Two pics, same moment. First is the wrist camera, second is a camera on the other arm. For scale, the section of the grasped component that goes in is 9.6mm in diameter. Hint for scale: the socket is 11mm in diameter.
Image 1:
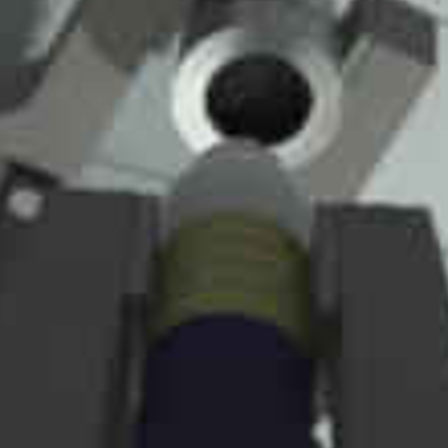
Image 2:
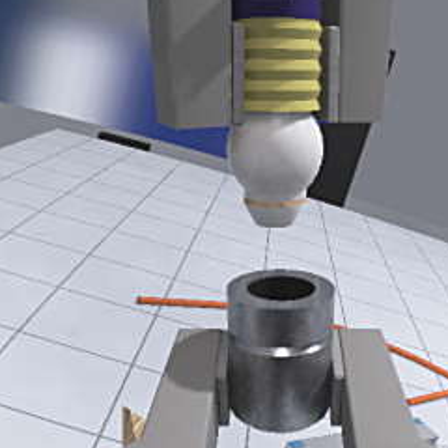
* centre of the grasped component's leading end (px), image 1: (239, 164)
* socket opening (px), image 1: (257, 101)
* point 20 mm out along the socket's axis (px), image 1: (254, 208)
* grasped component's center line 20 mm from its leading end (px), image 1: (232, 289)
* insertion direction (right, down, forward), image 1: [0.03, -0.53, 0.85]
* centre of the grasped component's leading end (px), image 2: (274, 222)
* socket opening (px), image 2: (281, 287)
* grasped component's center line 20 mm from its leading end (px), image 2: (275, 94)
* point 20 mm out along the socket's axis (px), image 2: (282, 167)
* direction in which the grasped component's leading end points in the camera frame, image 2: [-0.01, 0.91, 0.41]
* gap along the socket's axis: 11.4 mm
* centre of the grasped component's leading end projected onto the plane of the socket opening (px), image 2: (273, 290)
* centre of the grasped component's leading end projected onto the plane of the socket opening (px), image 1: (242, 106)
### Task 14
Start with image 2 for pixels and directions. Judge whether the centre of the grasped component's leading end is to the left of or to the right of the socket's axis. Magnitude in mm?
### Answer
left, 1.2 mm
